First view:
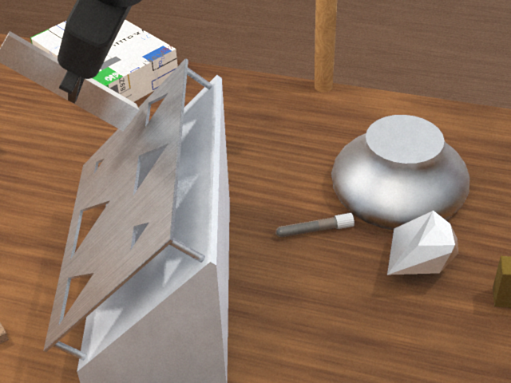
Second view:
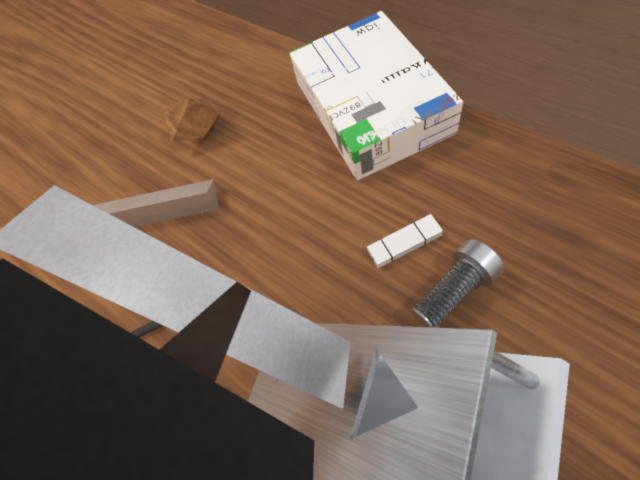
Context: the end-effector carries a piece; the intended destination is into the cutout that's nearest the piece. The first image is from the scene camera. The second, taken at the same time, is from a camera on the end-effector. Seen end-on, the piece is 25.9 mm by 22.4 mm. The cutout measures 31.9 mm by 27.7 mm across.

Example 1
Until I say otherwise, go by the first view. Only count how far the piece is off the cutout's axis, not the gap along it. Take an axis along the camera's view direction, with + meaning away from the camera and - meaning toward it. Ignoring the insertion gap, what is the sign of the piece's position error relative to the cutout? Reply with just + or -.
+
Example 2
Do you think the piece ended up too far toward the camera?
No
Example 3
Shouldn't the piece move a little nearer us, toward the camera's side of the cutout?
Yes
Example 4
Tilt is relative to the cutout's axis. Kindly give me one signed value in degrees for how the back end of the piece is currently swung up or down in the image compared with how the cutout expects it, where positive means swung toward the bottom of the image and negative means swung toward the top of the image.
+3°
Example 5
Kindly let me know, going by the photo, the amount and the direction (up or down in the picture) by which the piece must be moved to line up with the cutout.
Up, 13.7 mm
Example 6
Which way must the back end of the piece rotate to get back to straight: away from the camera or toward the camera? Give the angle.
Toward the camera, 6°
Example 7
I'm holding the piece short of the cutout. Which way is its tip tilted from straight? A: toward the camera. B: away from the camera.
A
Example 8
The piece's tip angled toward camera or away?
toward
